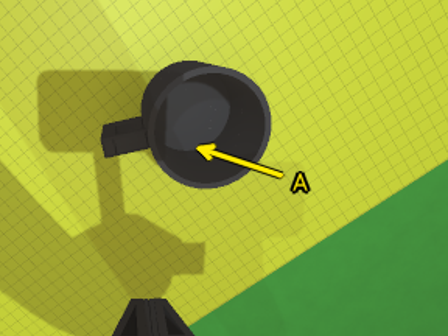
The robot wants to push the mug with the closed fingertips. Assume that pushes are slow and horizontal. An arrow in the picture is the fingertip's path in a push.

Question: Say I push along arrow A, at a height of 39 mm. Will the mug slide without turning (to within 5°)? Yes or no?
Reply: No

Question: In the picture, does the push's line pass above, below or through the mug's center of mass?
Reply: Below it

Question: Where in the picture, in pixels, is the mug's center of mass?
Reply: (185, 118)

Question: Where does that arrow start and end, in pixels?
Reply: From (280, 175) to (199, 148)
